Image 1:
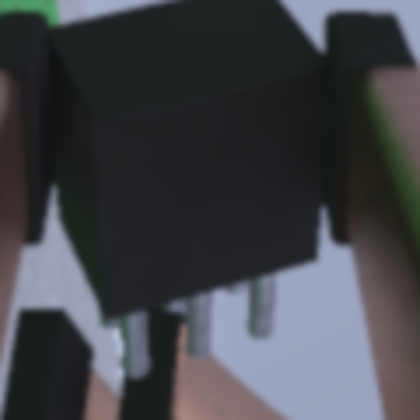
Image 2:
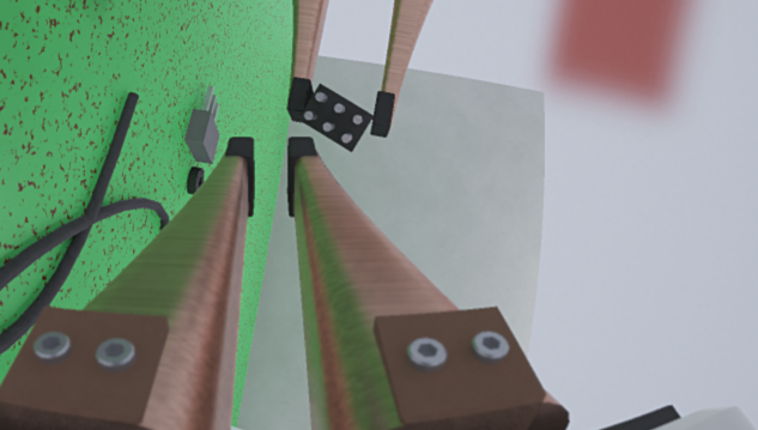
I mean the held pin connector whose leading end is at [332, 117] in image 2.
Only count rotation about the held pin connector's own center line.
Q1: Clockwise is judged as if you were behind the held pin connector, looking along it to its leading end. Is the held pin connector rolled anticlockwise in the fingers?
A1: yes
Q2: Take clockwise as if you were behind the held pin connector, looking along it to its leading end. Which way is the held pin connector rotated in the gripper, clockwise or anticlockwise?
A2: anticlockwise
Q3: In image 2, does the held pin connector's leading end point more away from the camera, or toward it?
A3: toward
